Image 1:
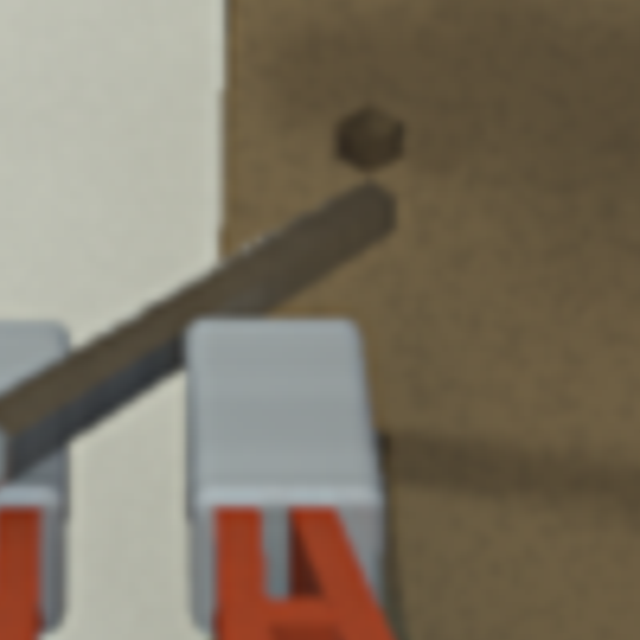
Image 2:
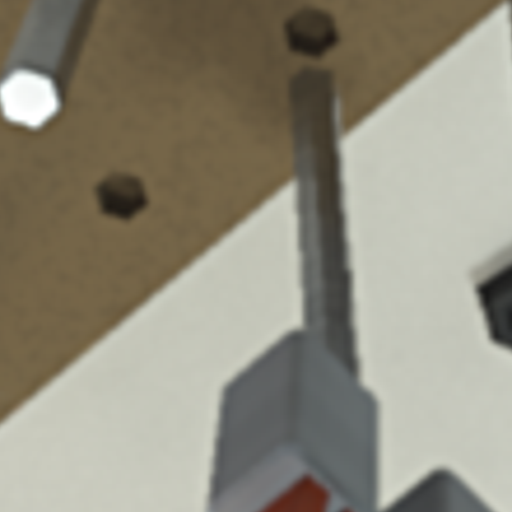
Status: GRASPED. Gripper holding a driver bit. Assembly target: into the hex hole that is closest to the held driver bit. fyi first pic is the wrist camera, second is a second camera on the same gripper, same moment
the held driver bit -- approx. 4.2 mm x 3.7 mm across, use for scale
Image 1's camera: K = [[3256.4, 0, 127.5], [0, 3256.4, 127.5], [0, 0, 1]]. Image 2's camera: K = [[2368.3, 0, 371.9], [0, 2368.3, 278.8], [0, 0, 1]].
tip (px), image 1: [369, 210]
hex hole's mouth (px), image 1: [369, 140]
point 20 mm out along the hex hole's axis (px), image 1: [387, 268]
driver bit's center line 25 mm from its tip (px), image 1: [240, 290]
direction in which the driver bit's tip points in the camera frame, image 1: [0.35, -0.15, 0.92]
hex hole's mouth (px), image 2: [311, 32]
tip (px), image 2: [313, 81]
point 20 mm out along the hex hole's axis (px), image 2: [302, 120]
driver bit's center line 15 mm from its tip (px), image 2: [322, 216]
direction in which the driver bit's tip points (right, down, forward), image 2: [-0.07, -0.75, 0.65]
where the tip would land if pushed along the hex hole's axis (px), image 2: [317, 35]
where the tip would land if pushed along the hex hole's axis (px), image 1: [360, 143]
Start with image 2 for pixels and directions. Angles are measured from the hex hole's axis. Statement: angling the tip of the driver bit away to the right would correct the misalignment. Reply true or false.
true
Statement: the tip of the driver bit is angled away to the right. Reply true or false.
false
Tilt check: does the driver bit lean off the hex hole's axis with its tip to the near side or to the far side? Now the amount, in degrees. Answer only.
23° to the near side
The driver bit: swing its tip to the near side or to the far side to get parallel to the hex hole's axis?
far side
